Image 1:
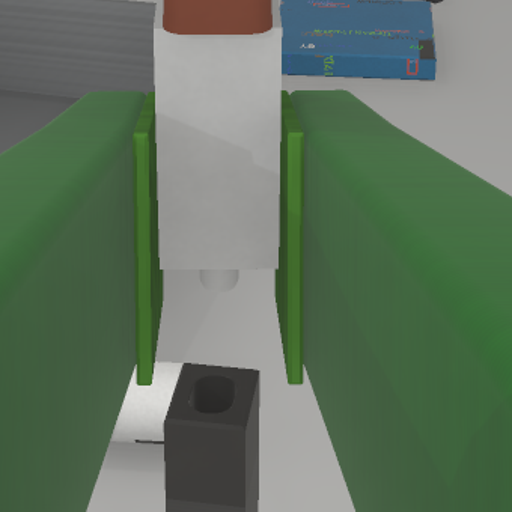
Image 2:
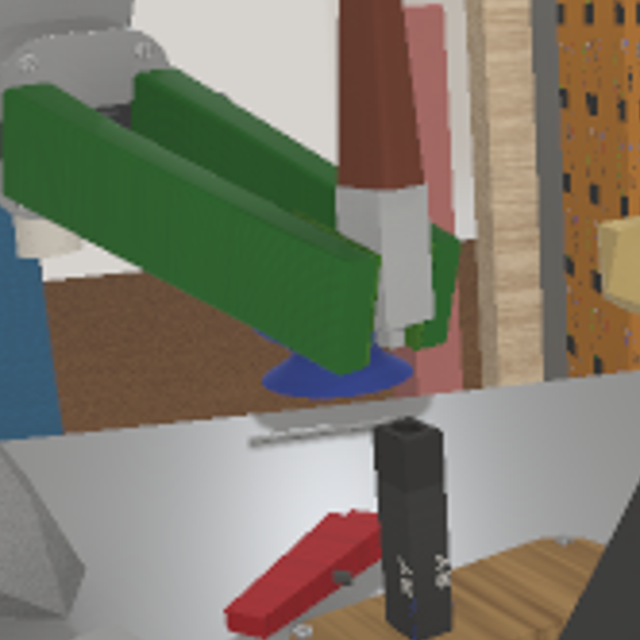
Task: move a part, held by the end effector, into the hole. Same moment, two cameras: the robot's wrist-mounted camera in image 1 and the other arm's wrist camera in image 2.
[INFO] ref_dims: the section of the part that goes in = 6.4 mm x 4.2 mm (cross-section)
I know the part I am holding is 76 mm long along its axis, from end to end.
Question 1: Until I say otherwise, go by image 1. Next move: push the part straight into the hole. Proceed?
No. Twist the part 9.7° clockwise, as seen from its back end. Move the part 0.8 mm left and 2.4 mm to the far side. Then guide it straight in.

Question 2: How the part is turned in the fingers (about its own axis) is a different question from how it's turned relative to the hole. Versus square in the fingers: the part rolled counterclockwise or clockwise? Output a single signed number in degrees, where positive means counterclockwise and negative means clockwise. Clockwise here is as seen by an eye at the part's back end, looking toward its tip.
0.0
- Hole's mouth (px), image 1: [213, 393]
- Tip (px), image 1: [219, 278]
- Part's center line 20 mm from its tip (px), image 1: [218, 108]
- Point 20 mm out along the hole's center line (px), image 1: [211, 239]
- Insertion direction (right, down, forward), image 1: [0.01, 0.92, 0.38]
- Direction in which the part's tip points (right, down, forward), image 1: [0.01, 0.92, 0.38]
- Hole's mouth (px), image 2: [406, 427]
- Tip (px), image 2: [390, 344]
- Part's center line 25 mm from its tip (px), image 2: [382, 216]
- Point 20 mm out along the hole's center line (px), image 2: [400, 328]
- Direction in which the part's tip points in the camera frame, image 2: [0.05, 0.96, 0.26]
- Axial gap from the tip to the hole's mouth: 16.6 mm
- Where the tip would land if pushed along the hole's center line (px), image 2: [395, 425]
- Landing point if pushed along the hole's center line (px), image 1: [219, 406]
